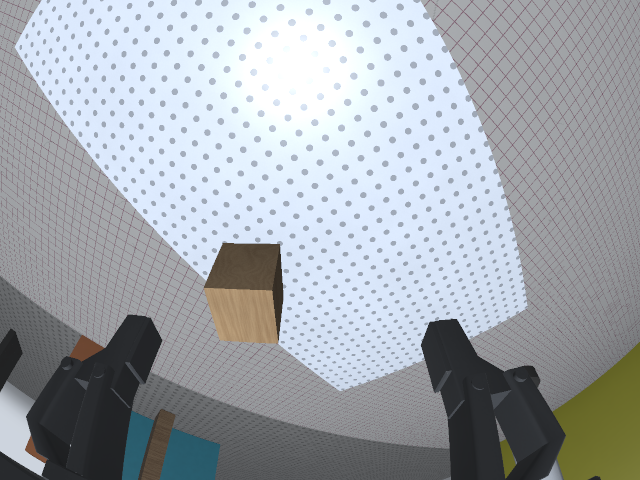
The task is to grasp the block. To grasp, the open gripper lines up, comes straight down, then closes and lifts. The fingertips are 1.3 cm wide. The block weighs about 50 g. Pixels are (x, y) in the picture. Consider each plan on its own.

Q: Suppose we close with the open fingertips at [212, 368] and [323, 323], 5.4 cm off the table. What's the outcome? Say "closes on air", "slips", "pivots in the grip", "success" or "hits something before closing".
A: closes on air

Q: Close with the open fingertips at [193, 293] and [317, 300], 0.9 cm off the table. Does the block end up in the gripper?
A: Yes

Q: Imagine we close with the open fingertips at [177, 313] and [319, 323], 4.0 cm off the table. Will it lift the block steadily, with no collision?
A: Yes.

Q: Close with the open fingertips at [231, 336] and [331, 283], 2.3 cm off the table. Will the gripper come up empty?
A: Yes

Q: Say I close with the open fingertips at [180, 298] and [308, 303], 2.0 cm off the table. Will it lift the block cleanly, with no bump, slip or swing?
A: Yes

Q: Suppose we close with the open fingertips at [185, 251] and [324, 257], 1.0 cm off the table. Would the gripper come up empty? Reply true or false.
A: false

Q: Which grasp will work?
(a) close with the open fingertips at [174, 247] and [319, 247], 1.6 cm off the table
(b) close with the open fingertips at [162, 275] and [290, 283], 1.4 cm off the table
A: (b)

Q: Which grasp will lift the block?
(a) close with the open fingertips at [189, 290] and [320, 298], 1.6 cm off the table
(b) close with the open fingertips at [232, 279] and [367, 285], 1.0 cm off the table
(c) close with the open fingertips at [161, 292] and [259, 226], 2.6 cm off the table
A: (a)
